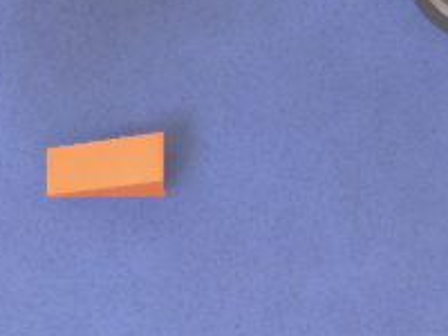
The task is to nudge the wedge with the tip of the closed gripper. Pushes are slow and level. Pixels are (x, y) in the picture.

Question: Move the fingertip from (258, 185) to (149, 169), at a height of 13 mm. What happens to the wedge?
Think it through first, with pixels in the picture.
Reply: In the picture, it goes mostly left.
The center of mass is at (120, 167).
The push's line passes through the center of mass.
Pushing left, through the center of mass, slides it with almost no turn.
Answer: It slides along with almost no turn.
